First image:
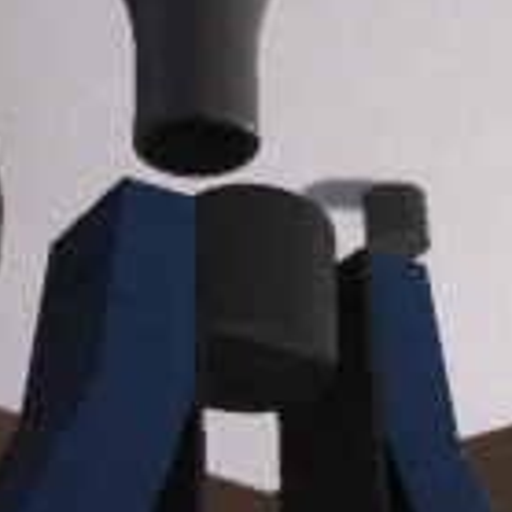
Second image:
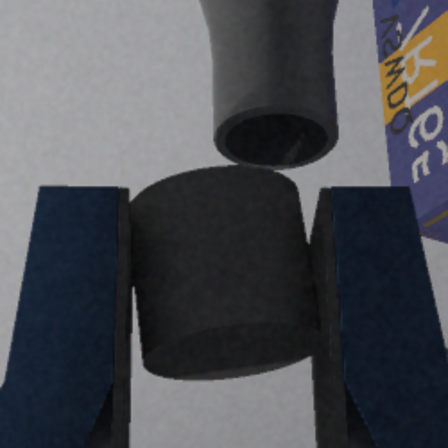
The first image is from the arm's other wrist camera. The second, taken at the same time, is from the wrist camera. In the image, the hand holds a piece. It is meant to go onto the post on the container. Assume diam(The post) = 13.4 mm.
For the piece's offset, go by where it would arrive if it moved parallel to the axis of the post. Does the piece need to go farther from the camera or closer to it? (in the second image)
Farther from the camera, by 1.3 mm.

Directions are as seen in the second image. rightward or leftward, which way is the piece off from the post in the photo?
leftward

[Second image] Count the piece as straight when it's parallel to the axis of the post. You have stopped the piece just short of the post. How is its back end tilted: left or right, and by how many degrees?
Right, 7°

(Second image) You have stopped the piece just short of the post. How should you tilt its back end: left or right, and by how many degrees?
Left, 7°

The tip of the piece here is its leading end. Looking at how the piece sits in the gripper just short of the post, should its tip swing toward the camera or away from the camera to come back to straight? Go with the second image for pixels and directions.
Its tip should swing 5° away from the camera.

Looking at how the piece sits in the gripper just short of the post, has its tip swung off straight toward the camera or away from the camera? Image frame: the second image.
Its tip has swung 5° toward the camera.

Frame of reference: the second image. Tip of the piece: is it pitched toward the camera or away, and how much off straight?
Toward, 5°
